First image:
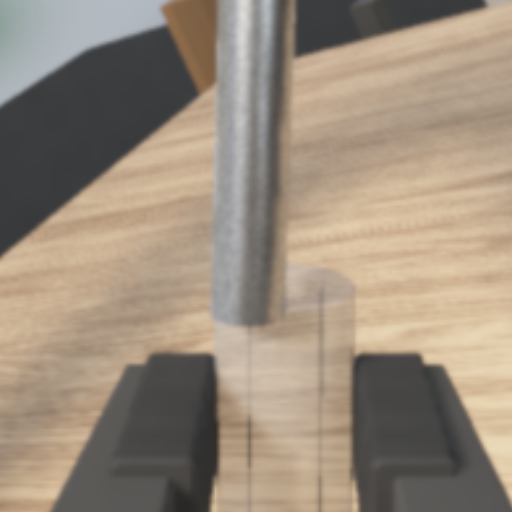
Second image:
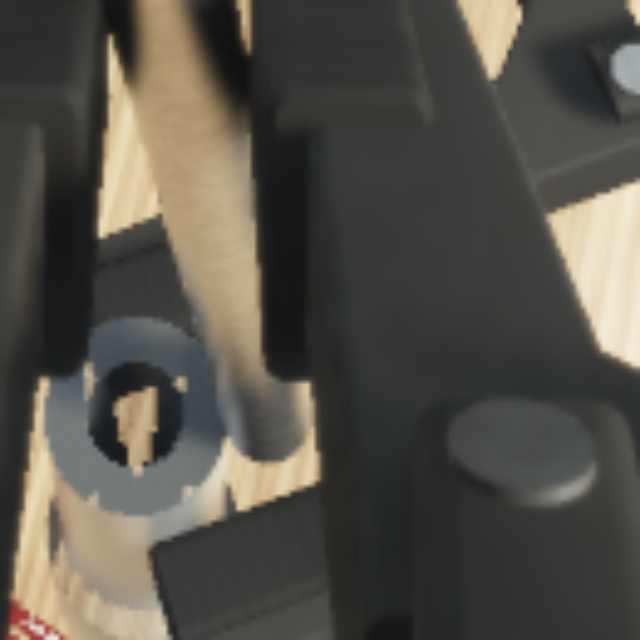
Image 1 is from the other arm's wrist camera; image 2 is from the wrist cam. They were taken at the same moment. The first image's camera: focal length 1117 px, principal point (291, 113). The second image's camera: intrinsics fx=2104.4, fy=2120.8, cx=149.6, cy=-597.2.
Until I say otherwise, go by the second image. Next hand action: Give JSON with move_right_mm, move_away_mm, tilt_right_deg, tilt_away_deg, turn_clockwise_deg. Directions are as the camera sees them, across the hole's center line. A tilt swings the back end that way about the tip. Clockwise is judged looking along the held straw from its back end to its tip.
{"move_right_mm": -10.3, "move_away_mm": -0.1, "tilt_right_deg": 6, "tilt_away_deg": 0, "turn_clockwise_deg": 0}
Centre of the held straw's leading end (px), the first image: (247, 316)
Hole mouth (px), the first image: (284, 286)
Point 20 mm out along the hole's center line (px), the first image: (284, 95)
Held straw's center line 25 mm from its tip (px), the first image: (255, 51)
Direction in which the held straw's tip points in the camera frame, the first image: [-0.03, 1.00, 0.09]
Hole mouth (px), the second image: (135, 413)
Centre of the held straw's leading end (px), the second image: (267, 414)
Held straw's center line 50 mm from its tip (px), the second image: (208, 164)
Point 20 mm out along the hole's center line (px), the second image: (130, 328)
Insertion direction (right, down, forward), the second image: [0.01, 0.66, 0.75]
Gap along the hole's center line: 0.5 mm
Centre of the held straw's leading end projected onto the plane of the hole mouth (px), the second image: (267, 416)
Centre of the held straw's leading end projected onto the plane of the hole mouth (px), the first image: (247, 321)

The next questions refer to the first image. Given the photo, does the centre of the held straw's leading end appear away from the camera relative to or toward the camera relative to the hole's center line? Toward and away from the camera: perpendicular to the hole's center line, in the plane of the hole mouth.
Toward

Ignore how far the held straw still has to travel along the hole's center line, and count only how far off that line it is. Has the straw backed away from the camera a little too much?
No

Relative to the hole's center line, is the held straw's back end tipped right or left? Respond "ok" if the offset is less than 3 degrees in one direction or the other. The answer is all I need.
ok
